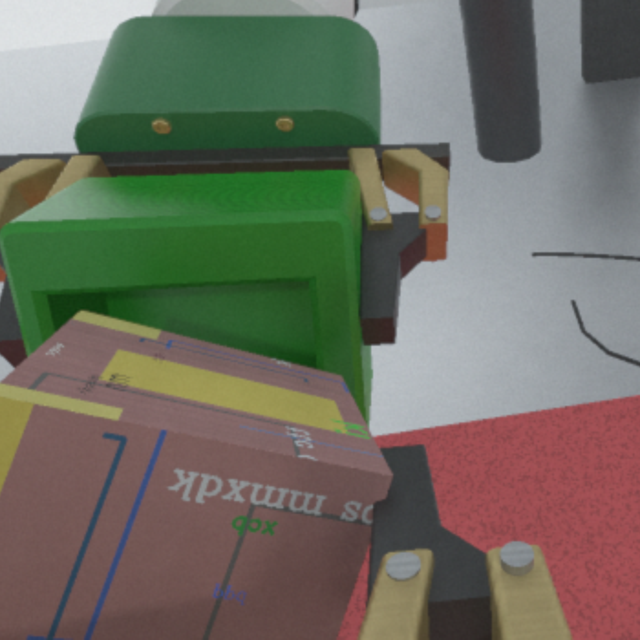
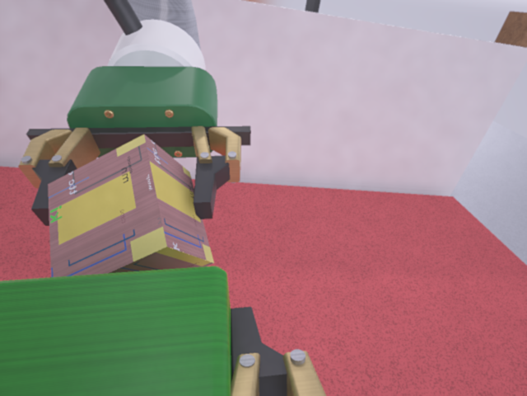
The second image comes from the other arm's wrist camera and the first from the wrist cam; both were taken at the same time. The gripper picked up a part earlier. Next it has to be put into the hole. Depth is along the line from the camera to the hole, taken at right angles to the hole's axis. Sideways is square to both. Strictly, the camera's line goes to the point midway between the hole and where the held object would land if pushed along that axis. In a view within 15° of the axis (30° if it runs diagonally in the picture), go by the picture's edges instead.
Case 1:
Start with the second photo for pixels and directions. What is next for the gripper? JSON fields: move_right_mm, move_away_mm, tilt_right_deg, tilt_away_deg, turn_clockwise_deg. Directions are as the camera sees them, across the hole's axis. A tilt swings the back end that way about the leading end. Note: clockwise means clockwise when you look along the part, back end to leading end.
{"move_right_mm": 2.9, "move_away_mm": -4.3, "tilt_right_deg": 17, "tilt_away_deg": 10, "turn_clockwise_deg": -24}

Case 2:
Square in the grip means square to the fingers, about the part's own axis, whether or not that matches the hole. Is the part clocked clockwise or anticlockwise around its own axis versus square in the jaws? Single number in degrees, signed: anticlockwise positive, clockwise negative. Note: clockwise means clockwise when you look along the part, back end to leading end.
-22

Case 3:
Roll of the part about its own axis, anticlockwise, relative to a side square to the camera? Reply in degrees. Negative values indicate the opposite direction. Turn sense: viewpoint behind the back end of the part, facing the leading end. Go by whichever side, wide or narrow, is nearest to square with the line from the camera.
-35
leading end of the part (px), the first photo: (187, 435)
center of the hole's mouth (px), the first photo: (191, 373)
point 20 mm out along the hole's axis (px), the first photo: (165, 423)
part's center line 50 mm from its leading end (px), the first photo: (164, 554)
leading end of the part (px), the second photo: (141, 279)
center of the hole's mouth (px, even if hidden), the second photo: (141, 319)
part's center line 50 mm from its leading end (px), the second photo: (126, 188)
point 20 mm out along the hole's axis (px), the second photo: (148, 275)
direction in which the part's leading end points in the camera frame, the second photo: [0.32, 0.86, -0.41]
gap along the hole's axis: 20.2 mm
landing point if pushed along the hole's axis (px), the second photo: (133, 323)
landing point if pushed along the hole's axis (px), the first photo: (211, 384)
